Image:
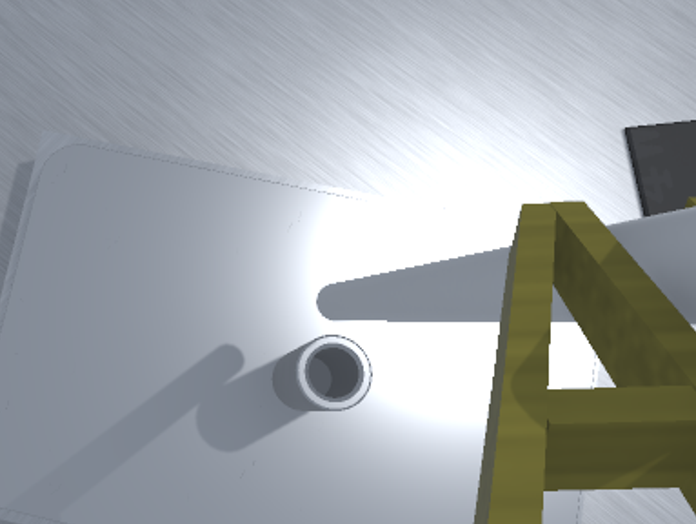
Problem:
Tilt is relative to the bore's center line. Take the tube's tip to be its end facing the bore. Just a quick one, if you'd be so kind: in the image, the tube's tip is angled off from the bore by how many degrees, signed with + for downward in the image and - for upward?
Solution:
-6°
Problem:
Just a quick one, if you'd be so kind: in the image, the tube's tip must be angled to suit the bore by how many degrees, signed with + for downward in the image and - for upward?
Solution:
+6°
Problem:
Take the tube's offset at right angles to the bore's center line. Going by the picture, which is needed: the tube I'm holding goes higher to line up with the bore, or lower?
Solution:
lower
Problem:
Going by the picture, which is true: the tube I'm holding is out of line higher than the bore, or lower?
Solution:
higher
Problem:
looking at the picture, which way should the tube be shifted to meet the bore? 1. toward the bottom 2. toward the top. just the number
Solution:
1
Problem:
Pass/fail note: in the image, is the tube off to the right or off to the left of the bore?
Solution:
Off to the right
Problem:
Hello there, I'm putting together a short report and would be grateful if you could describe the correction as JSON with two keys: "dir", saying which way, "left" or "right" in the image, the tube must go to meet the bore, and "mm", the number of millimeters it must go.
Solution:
{"dir": "left", "mm": 0.7}
